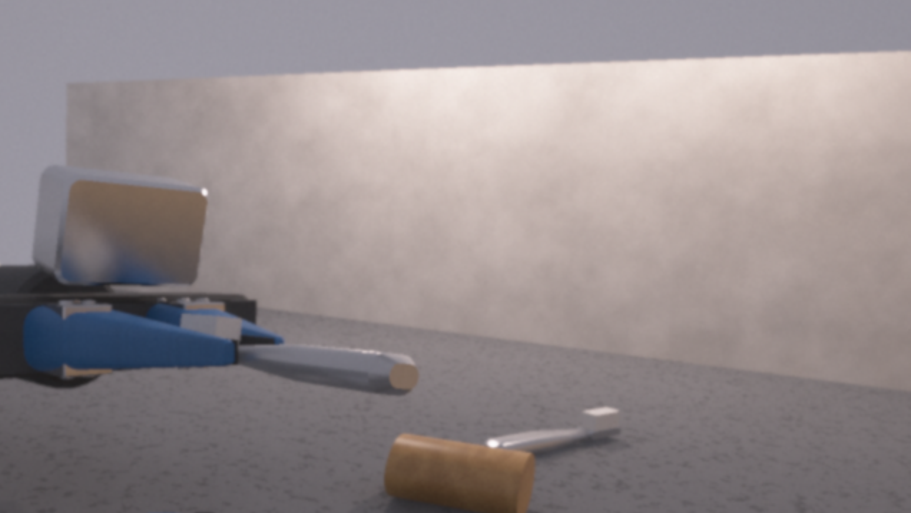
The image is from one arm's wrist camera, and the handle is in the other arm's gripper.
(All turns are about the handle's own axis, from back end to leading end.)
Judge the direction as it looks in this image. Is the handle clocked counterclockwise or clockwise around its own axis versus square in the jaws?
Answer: clockwise
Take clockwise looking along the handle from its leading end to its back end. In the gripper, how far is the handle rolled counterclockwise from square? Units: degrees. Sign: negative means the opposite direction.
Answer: -8
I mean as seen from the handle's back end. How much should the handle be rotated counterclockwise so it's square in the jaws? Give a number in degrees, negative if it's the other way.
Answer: -8
